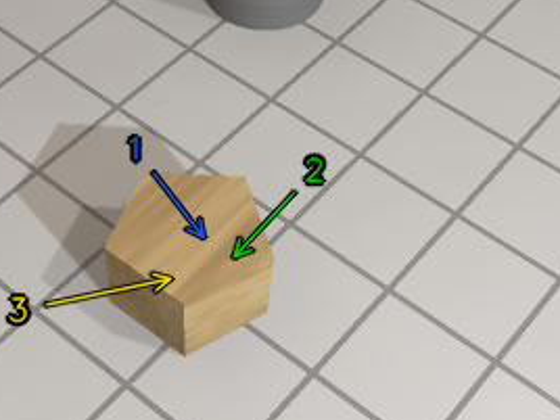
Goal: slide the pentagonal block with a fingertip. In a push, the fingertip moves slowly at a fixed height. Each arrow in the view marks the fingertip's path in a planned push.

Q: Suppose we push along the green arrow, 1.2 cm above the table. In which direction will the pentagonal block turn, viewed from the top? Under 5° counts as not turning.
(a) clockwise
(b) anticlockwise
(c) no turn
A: a
